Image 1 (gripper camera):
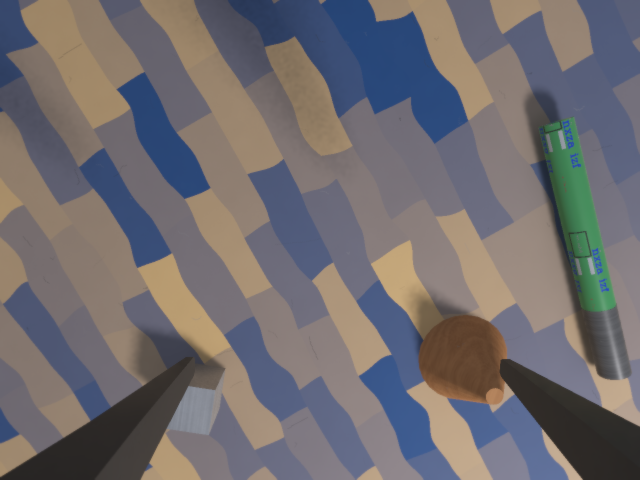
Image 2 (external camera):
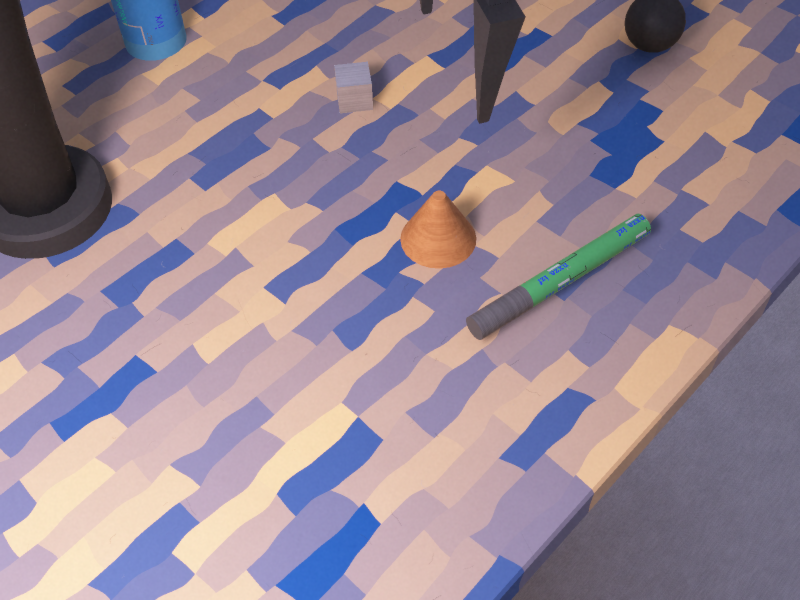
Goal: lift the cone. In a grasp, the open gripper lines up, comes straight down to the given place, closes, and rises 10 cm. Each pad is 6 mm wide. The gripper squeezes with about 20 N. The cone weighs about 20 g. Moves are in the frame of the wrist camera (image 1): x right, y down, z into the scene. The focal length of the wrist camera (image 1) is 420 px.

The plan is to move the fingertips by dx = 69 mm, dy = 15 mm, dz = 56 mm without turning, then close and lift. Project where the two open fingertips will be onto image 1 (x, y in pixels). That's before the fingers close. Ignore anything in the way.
[368, 360] and [589, 361]

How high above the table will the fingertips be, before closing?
28 mm

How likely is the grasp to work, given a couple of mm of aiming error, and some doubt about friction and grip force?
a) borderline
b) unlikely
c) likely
b

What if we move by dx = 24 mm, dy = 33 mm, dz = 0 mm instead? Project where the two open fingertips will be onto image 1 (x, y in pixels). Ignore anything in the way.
[263, 457] and [567, 458]

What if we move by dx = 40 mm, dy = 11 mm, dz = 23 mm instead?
[309, 374] and [573, 376]
